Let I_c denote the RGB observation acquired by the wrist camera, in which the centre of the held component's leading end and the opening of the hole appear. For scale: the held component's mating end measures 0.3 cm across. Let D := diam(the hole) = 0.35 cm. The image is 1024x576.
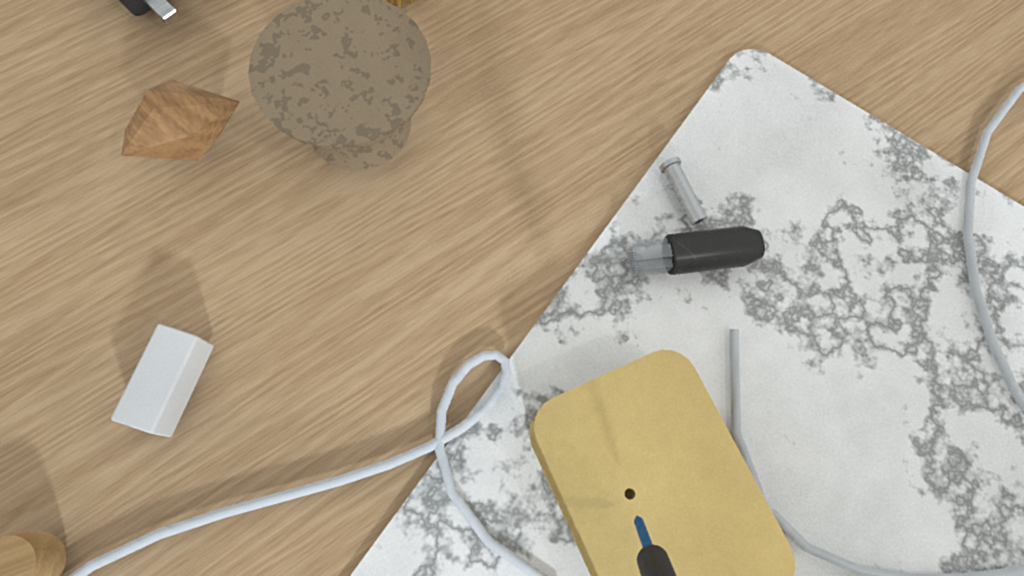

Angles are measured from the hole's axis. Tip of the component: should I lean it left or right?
Left.
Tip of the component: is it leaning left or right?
Right.
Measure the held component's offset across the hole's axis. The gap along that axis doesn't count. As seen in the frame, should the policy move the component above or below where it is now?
Above
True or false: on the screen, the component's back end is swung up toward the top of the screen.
False
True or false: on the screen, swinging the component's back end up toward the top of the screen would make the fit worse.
False
